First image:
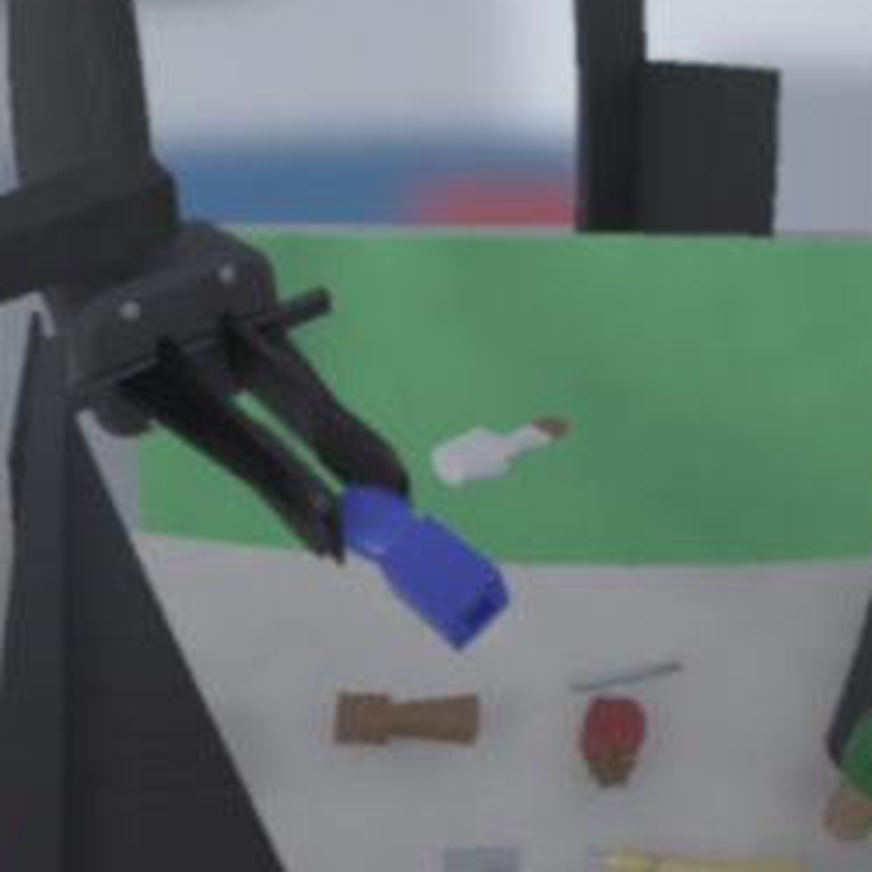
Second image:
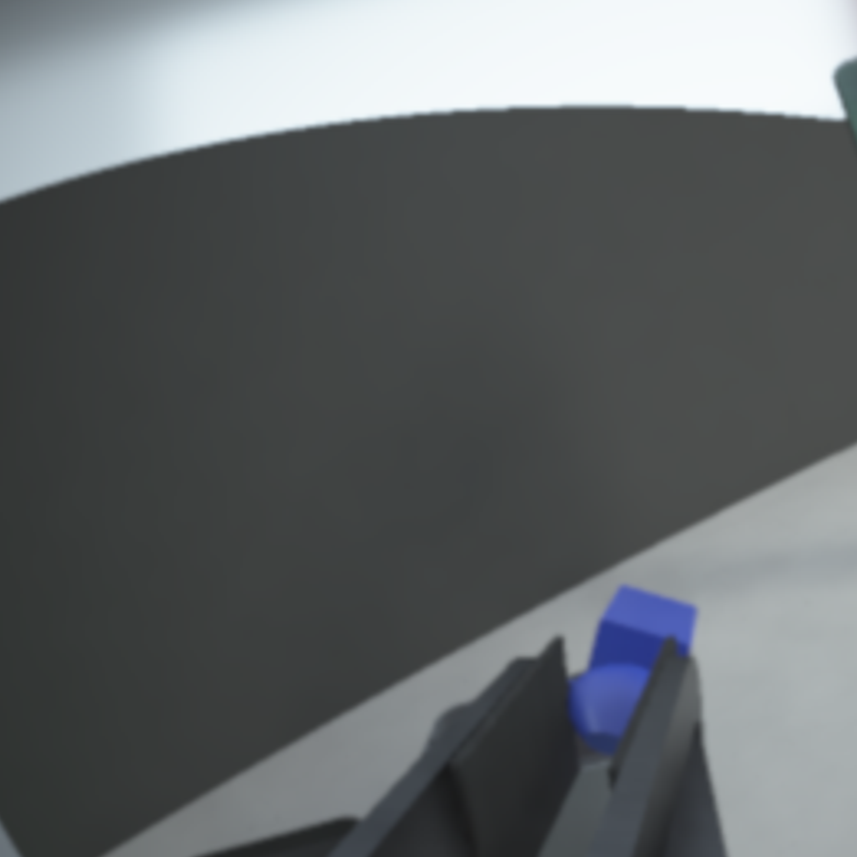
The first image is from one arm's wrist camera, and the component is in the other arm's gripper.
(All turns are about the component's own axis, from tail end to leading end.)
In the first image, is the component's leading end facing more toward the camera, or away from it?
Toward
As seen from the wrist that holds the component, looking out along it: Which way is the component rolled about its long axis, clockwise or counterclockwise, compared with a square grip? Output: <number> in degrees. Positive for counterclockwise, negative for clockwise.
-19
